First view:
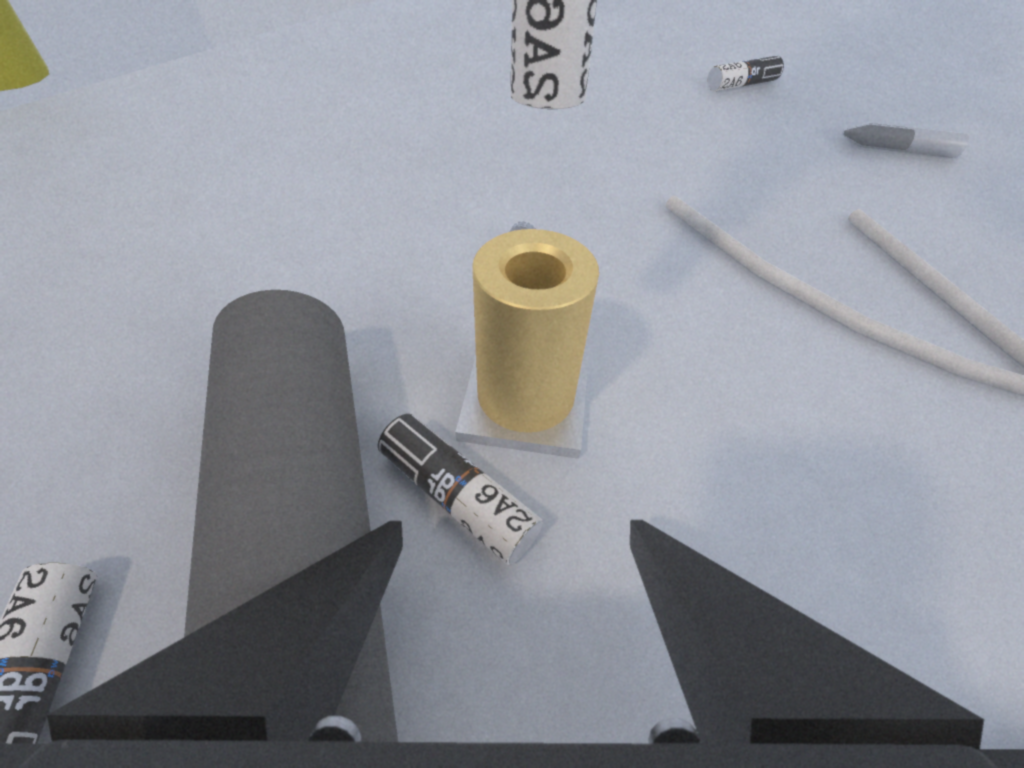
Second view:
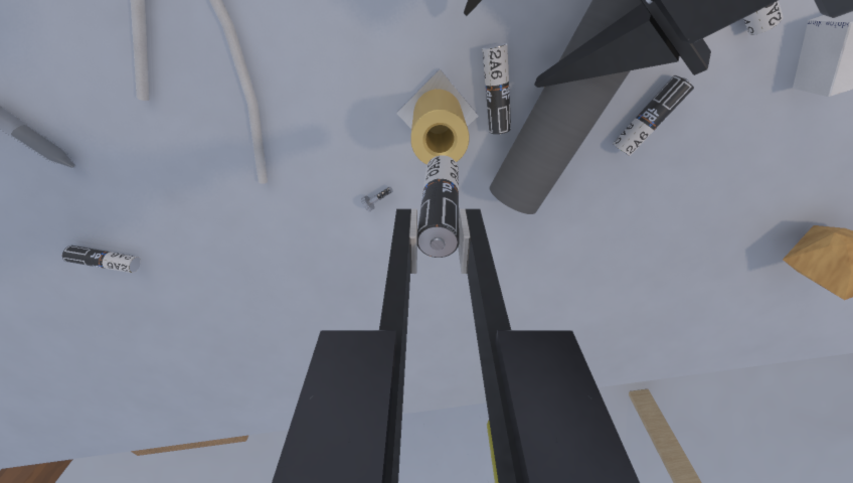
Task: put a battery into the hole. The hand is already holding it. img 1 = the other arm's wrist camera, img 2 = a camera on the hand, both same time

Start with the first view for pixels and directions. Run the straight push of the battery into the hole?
No. Tilt the battery's rear end 6° towards the camera, pivoting on its leading end. Then push it straight in.
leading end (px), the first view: (547, 98)
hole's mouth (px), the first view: (535, 265)
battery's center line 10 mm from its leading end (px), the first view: (552, 36)
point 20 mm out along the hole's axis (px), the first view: (541, 190)
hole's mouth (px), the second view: (440, 140)
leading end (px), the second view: (442, 169)
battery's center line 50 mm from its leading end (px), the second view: (437, 242)
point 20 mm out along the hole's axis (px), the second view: (441, 153)
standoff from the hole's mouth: 38.6 mm
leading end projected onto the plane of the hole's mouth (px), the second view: (439, 140)
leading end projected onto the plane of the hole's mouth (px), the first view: (535, 264)
